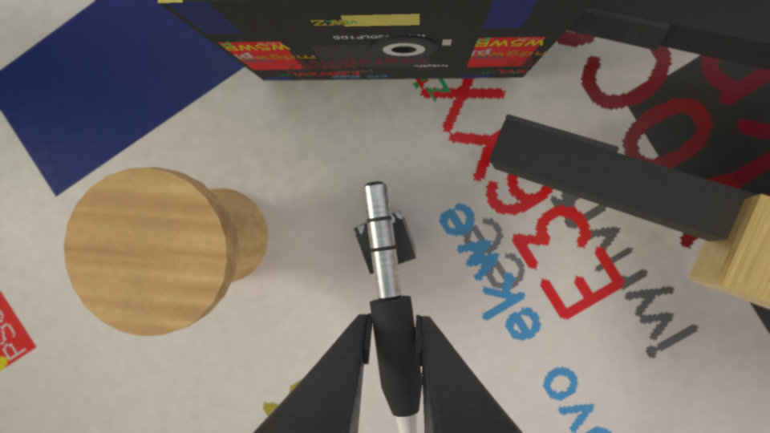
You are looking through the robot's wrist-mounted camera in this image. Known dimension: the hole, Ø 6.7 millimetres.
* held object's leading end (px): [374, 182]
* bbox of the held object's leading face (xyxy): [365, 181, 382, 184]
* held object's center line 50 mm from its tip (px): [401, 378]
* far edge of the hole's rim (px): [403, 53]
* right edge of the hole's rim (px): [416, 49]
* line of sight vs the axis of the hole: 74 degrees
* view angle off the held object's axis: 84 degrees
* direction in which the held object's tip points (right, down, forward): [-0.14, -0.99, 0.03]
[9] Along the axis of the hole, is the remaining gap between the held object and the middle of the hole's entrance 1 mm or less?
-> no
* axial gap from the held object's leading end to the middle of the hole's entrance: 3.49 cm
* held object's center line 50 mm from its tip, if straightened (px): [373, 374]
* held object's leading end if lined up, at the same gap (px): [402, 183]
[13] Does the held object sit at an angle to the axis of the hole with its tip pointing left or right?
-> left
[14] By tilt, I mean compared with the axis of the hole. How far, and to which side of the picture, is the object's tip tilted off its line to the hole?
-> 8° to the left
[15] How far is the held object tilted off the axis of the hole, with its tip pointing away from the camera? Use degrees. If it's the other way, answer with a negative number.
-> 5
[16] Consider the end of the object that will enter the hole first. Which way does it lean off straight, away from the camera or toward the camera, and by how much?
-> Away from the camera, 5°
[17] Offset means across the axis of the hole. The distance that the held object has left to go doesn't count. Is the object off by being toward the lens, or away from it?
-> Toward the lens, 5.2 mm.
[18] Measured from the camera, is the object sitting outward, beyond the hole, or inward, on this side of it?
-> Inward
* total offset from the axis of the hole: 0.91 cm
